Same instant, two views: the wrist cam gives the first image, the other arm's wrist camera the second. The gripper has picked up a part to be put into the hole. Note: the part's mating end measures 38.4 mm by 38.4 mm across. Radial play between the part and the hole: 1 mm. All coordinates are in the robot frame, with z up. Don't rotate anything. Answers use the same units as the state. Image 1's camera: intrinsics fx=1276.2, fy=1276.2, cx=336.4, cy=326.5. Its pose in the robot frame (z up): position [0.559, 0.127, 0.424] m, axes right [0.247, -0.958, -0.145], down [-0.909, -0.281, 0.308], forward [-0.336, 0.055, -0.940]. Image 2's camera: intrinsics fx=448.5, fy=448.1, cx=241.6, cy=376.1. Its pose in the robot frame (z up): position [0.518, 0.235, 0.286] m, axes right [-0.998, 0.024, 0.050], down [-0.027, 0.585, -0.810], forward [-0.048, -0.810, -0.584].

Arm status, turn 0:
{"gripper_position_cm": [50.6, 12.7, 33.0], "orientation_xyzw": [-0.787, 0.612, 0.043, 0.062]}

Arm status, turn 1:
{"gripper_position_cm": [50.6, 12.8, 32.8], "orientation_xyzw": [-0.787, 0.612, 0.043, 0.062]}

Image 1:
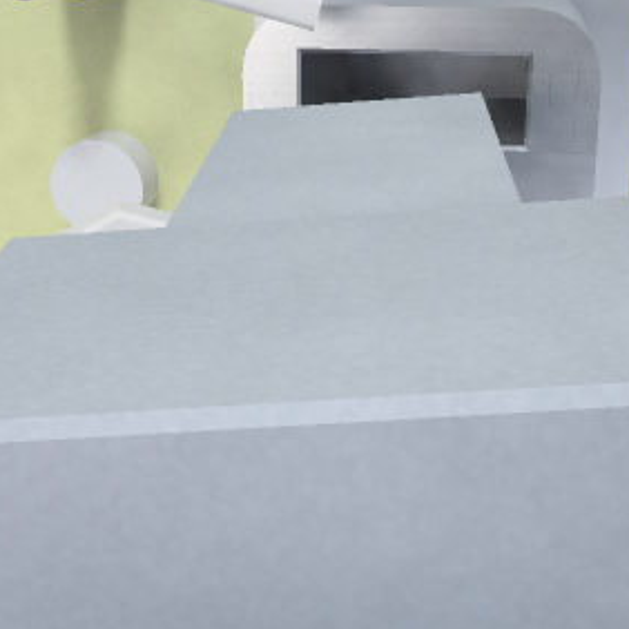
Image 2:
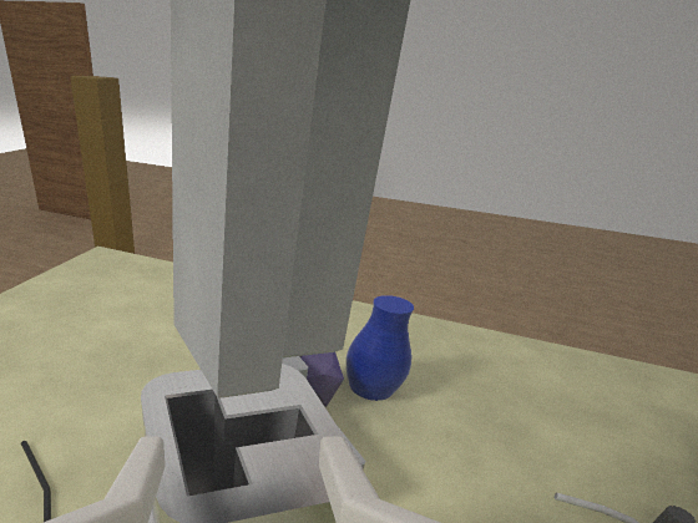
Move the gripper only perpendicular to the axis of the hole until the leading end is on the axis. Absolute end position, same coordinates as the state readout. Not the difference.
[51.0, 12.4, 32.8]
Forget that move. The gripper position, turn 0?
[50.6, 12.7, 33.0]
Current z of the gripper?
32.8
